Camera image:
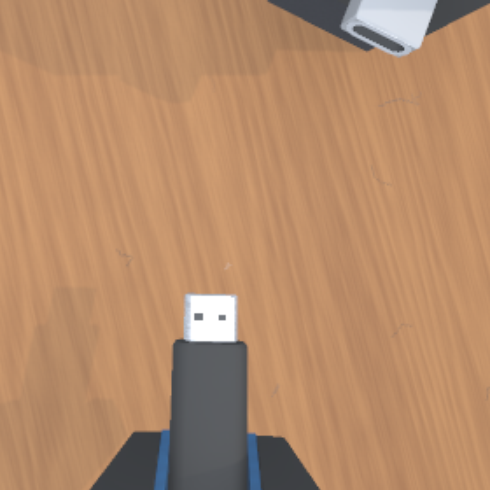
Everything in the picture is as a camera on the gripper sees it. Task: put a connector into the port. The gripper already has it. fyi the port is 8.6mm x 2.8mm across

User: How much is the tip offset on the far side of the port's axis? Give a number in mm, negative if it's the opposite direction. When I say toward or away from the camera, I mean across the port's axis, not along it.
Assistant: 8
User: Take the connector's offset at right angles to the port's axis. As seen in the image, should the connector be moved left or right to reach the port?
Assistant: Right
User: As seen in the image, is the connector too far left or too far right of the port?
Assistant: Too far left
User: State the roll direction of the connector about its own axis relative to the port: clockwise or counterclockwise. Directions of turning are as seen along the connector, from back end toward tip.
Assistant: counterclockwise
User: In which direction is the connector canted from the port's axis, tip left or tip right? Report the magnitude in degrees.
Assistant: left, 22°
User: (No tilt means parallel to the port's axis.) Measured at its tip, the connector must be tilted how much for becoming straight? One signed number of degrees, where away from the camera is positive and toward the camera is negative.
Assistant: -2°
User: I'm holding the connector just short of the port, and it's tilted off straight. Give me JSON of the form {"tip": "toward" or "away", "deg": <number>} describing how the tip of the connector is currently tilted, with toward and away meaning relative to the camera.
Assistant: {"tip": "away", "deg": 2}
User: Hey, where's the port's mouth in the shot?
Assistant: (378, 38)
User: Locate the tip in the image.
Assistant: (211, 294)
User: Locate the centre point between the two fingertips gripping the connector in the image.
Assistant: (208, 448)
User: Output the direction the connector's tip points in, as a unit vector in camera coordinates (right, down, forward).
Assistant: [0.03, -0.97, 0.22]
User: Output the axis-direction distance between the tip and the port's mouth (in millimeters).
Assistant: 45 mm
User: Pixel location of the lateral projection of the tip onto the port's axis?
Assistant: (268, 327)
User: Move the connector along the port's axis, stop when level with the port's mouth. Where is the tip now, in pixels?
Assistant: (313, 41)
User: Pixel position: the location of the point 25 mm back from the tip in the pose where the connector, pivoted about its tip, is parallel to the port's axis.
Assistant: (147, 452)
